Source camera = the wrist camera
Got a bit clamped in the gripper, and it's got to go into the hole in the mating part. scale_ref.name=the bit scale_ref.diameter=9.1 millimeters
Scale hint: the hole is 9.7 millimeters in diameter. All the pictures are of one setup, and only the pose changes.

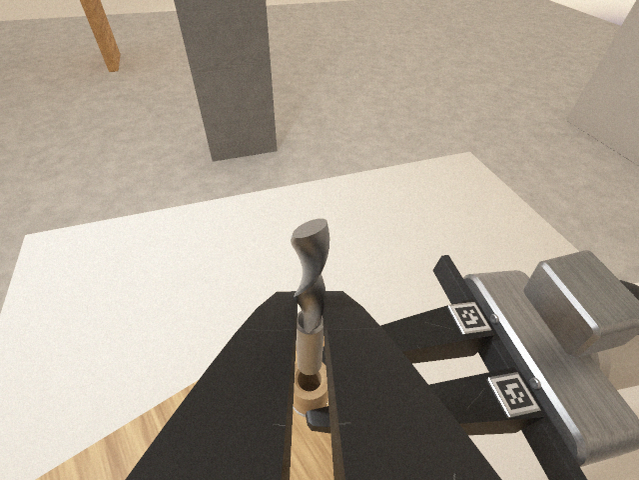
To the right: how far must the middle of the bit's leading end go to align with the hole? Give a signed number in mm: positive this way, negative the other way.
0.0
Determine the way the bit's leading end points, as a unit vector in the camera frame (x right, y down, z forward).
[-0.03, 0.68, 0.73]

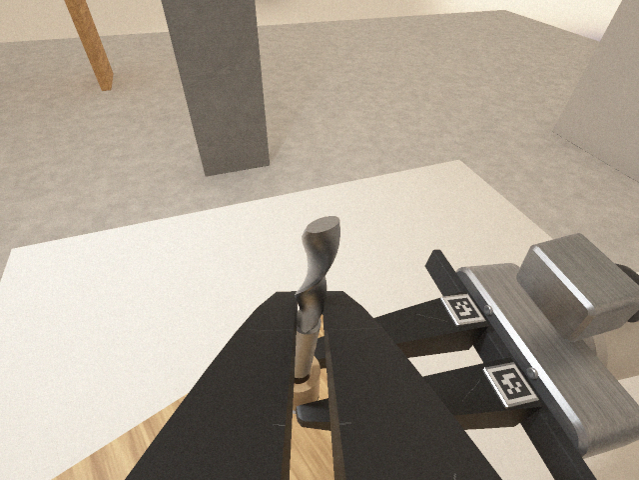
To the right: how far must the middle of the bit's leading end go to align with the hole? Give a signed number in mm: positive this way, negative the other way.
0.0
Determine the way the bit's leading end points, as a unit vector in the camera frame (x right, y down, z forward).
[-0.12, 0.70, 0.70]

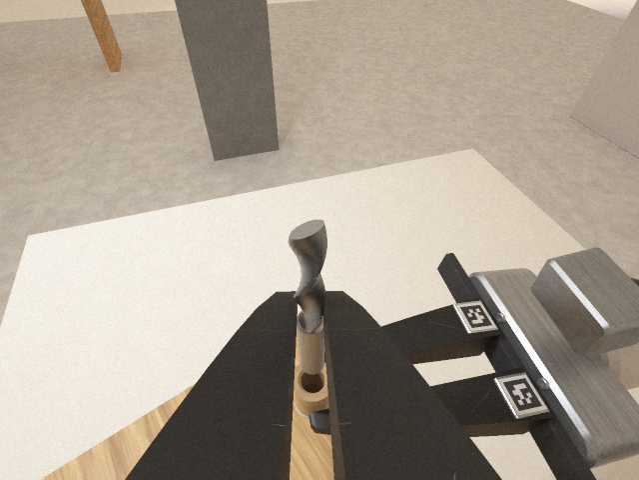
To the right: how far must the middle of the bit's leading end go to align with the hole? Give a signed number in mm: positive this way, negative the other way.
0.2
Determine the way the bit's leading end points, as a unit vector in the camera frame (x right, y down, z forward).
[0.00, 0.67, 0.74]

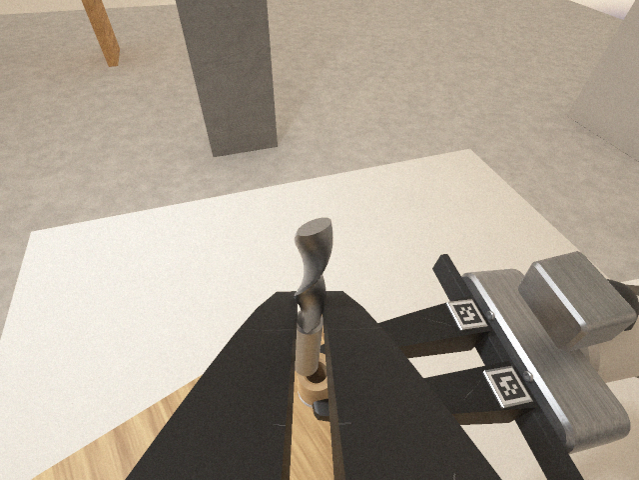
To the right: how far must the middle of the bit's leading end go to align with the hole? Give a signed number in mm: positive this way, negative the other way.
4.2
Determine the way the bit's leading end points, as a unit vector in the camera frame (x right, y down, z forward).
[-0.06, 0.69, 0.72]

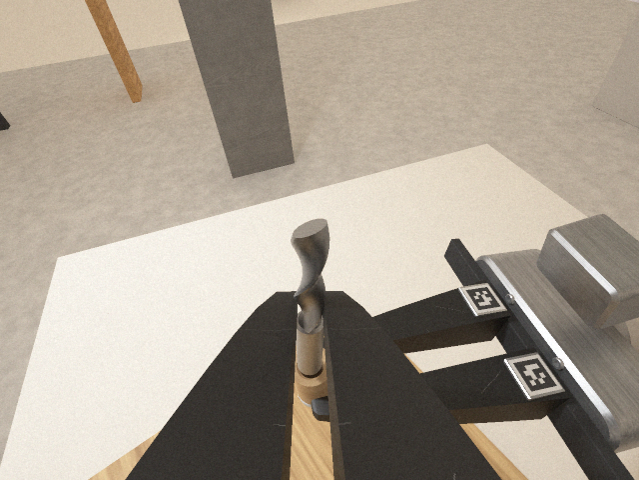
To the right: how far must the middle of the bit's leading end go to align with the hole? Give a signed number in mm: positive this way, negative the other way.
0.6
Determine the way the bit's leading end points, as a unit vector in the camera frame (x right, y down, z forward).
[-0.03, 0.68, 0.73]

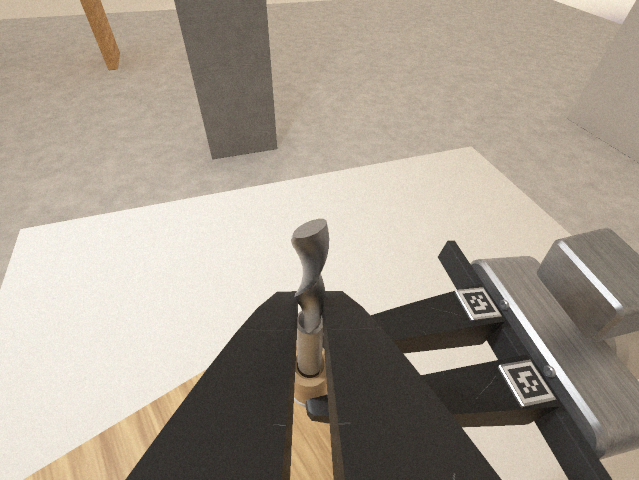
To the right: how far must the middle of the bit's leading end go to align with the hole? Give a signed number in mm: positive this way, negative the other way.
-0.2
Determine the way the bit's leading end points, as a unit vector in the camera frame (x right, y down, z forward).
[-0.03, 0.68, 0.73]

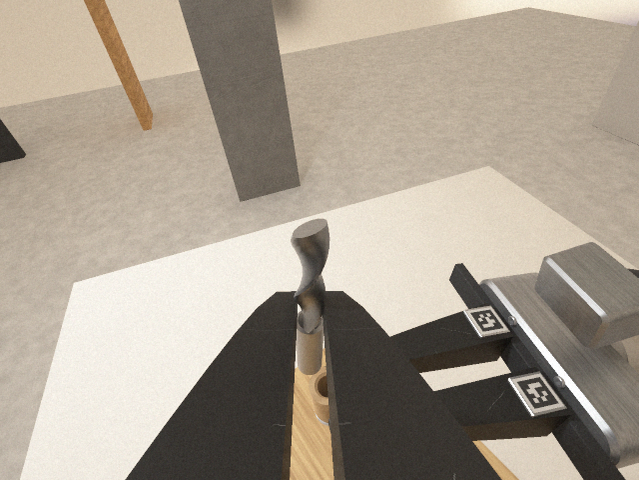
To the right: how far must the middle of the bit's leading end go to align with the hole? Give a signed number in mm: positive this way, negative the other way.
5.7
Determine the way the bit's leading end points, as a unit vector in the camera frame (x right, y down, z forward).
[-0.03, 0.68, 0.73]

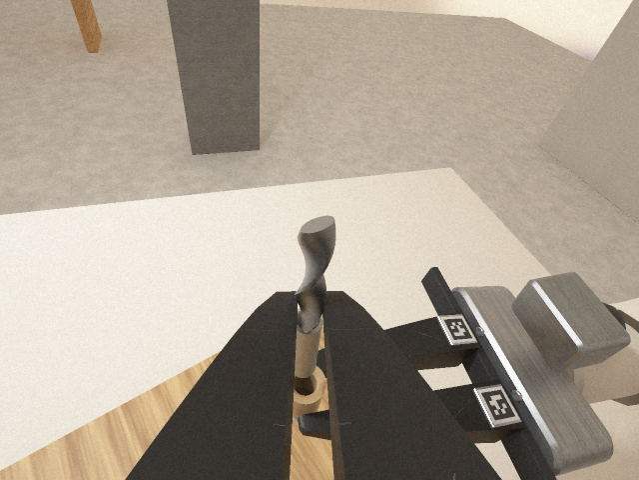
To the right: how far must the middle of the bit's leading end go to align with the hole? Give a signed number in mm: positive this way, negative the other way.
2.2
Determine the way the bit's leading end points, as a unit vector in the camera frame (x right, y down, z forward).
[-0.08, 0.70, 0.71]
